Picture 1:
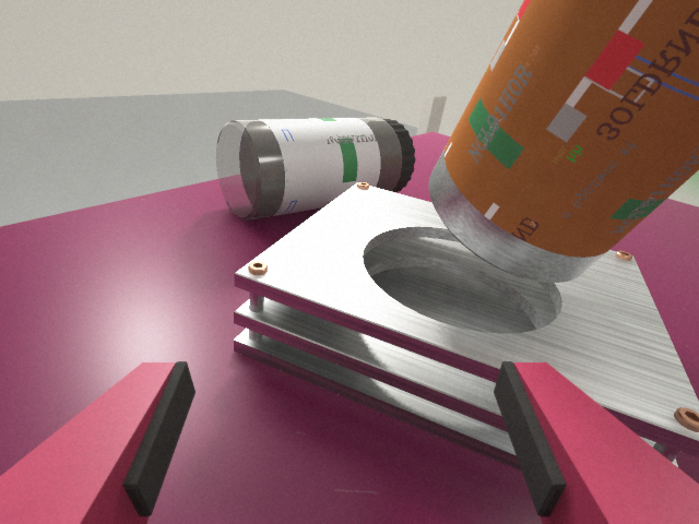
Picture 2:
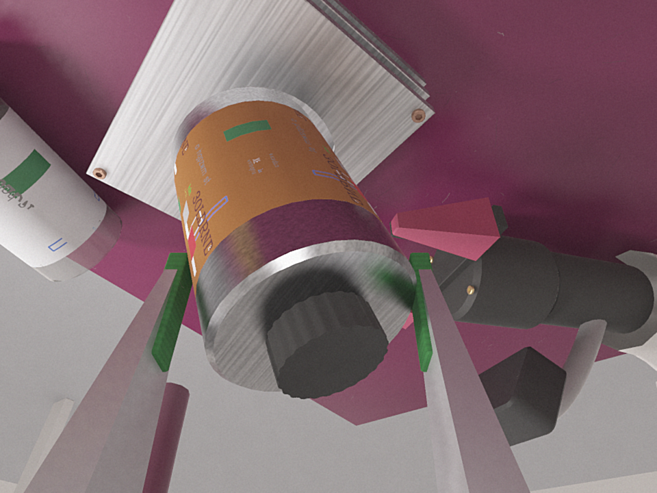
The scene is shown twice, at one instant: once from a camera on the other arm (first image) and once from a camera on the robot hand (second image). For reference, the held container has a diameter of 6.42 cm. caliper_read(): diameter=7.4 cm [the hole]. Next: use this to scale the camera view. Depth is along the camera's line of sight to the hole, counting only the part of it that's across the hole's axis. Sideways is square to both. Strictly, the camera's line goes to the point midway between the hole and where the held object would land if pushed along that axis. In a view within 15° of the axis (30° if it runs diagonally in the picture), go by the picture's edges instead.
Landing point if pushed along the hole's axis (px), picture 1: (489, 265)
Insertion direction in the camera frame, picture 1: [-0.13, 0.86, 0.49]
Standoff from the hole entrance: 21 mm
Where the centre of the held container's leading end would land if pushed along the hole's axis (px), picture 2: (253, 130)
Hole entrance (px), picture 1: (459, 269)
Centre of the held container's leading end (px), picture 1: (507, 216)
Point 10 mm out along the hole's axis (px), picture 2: (259, 169)

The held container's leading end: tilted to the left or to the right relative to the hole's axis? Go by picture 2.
Left

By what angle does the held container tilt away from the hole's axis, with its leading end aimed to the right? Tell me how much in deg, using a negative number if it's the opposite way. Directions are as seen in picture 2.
-18
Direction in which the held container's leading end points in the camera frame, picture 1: [-0.27, 0.63, 0.73]

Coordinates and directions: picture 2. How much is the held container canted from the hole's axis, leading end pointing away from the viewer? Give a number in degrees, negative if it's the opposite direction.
9

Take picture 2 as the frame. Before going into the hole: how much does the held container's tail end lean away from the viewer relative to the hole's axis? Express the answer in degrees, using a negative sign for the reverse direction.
-9
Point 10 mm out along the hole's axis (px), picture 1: (466, 246)
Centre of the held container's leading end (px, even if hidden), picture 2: (247, 157)
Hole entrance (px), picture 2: (261, 156)
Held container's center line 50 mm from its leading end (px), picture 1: (604, 90)
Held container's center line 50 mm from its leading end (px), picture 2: (276, 226)

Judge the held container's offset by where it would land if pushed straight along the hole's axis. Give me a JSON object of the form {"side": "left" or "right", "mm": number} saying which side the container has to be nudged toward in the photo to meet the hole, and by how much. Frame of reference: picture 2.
{"side": "right", "mm": 6}

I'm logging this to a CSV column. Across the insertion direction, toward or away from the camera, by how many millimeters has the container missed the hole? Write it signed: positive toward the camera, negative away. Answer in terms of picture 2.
14

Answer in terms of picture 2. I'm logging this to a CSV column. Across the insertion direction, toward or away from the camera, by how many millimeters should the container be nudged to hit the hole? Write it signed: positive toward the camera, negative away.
-14
